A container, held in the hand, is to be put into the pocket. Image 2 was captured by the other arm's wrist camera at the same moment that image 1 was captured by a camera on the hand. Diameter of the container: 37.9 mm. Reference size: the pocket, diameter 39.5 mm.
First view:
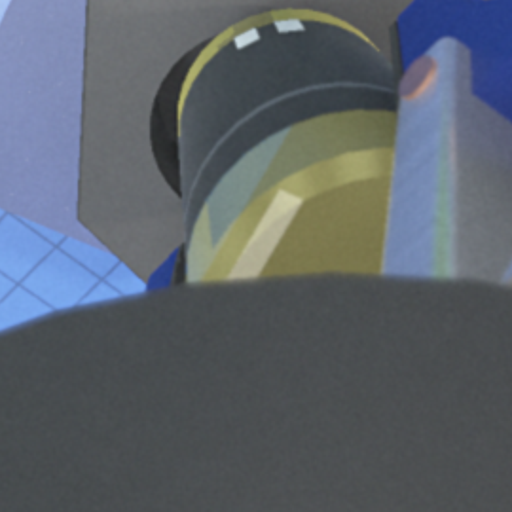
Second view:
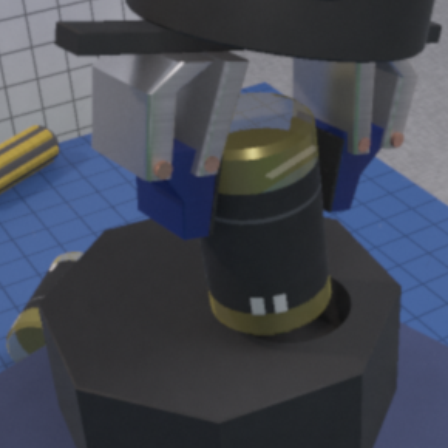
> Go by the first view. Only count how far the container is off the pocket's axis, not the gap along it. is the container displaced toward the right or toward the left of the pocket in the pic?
toward the right

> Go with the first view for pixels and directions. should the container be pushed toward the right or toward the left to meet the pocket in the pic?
toward the left

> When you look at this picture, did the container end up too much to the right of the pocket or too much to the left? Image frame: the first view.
right

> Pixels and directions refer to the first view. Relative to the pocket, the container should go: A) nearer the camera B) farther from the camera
B

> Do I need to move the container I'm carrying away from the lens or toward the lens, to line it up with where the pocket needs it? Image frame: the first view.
I need to move it away from the lens.

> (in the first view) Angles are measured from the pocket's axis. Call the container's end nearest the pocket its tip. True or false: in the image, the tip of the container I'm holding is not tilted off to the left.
False

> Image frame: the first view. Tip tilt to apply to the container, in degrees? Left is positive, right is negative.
-4°
